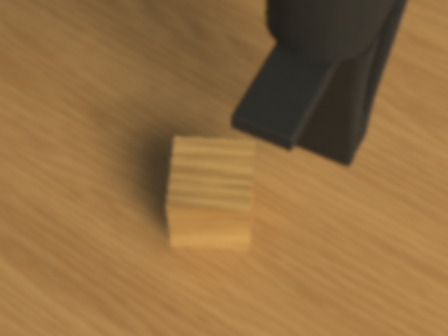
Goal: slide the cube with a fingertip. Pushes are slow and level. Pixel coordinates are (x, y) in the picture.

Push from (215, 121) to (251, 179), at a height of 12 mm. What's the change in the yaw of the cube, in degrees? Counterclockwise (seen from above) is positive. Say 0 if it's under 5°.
-25
